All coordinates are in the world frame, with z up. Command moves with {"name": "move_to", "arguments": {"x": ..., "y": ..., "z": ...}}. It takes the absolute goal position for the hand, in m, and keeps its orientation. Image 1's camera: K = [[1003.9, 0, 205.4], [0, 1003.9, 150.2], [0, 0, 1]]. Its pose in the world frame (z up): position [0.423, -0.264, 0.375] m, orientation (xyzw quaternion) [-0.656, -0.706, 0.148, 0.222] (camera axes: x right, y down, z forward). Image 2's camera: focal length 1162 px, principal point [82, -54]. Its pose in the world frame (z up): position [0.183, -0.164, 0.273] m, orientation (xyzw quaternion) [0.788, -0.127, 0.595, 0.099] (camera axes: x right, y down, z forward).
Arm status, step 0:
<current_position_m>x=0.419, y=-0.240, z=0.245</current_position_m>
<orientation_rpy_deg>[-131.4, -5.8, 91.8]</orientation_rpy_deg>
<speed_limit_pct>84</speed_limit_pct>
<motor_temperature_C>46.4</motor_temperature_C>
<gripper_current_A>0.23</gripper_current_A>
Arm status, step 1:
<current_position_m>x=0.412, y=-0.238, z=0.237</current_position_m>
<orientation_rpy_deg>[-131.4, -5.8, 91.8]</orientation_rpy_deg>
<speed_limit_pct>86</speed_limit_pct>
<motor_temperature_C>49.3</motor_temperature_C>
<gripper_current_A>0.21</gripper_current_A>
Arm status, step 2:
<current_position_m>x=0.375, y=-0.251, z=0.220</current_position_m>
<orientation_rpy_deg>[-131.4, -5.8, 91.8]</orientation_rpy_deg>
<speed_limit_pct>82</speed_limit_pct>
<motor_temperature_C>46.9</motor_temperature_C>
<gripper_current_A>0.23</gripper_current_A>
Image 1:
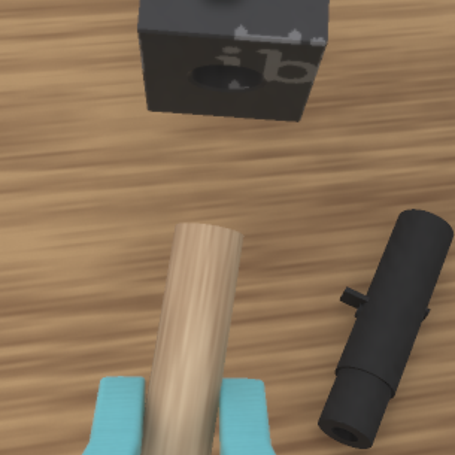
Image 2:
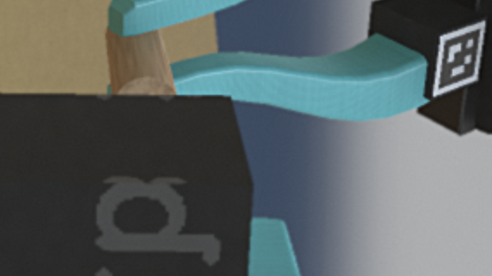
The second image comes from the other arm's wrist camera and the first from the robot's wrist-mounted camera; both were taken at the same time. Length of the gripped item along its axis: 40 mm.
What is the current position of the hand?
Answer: x=0.375, y=-0.251, z=0.220
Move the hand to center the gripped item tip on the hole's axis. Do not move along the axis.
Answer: {"name": "move_to", "arguments": {"x": 0.373, "y": -0.249, "z": 0.211}}
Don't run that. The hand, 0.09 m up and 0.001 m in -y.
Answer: {"name": "move_to", "arguments": {"x": 0.375, "y": -0.252, "z": 0.310}}
